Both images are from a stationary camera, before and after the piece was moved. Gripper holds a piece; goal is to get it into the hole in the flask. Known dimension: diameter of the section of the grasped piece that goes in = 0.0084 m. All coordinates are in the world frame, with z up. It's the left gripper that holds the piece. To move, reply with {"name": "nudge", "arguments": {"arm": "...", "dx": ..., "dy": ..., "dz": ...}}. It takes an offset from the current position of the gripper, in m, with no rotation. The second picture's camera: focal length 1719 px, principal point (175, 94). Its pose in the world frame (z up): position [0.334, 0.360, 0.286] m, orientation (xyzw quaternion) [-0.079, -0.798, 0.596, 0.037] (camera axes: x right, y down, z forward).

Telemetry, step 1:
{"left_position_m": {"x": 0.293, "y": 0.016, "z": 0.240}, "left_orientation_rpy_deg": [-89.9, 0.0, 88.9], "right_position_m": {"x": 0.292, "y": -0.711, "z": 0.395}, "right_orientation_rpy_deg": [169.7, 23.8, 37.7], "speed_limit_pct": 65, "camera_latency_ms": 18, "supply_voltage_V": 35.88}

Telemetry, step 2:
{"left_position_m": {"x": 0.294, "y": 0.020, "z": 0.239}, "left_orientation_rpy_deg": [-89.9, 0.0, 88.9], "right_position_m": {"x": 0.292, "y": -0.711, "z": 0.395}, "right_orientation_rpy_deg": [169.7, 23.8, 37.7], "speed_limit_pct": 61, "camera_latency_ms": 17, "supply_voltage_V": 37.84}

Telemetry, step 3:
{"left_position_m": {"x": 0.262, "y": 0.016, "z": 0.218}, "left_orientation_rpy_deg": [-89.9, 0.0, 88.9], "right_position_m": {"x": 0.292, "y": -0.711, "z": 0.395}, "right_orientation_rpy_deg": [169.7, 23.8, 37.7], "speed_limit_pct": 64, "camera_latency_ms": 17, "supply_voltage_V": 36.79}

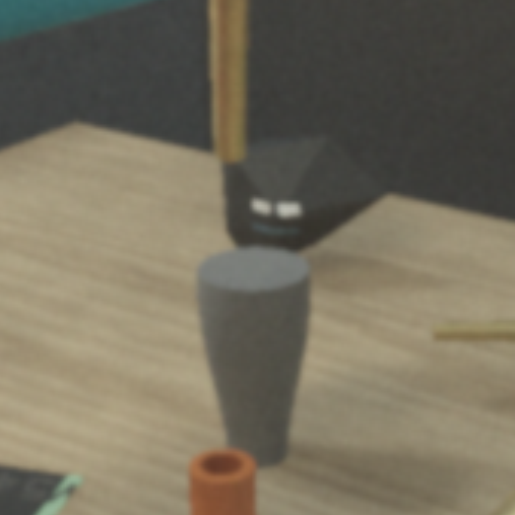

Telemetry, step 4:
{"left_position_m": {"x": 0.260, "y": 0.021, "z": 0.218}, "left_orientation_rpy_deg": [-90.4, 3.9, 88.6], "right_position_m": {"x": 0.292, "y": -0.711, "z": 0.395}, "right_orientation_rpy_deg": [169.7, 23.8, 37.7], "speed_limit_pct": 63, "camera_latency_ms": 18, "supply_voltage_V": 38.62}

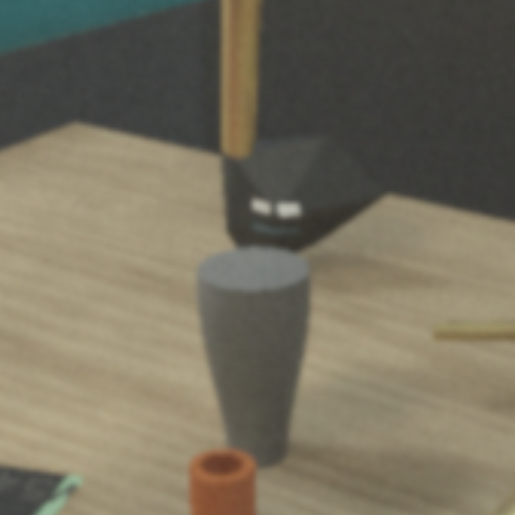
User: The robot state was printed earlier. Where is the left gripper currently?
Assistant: {"x": 0.260, "y": 0.021, "z": 0.218}
